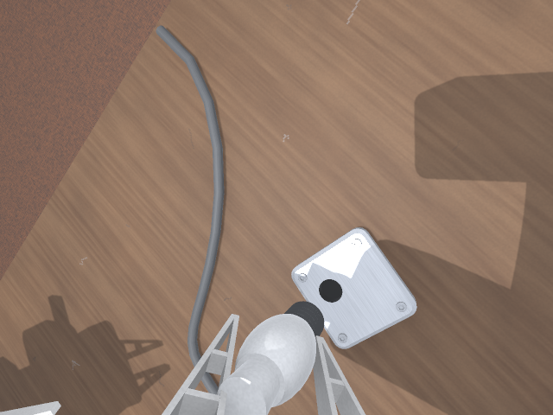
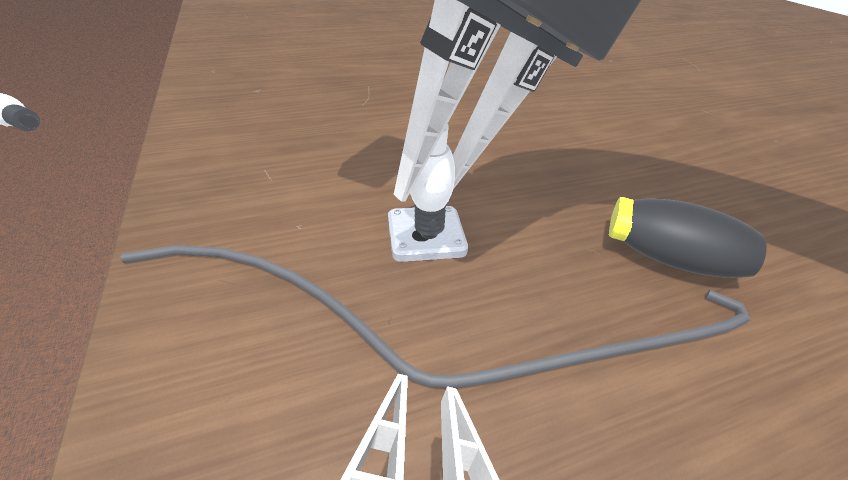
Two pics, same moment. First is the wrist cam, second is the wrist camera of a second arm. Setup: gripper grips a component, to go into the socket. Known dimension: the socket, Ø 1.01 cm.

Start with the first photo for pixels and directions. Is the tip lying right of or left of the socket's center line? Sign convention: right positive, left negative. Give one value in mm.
-6.9

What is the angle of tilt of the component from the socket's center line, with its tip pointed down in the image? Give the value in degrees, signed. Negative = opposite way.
1

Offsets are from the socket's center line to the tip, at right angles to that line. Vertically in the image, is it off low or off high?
Low
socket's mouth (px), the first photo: (330, 290)
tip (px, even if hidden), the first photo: (308, 315)
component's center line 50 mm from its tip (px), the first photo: (258, 381)
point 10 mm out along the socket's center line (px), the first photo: (325, 298)
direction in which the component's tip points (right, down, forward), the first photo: [0.36, -0.04, 0.93]
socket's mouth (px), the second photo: (421, 235)
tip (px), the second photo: (429, 233)
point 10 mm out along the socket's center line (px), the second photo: (421, 221)
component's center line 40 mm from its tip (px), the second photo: (431, 167)
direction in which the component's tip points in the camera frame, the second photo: [-0.02, 0.74, 0.67]
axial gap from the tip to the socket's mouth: 10.2 mm
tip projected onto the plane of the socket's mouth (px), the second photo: (428, 247)
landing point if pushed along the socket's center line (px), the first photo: (314, 306)

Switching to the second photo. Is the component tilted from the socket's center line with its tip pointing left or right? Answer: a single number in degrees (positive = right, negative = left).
2

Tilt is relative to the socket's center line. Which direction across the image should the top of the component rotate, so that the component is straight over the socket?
Right
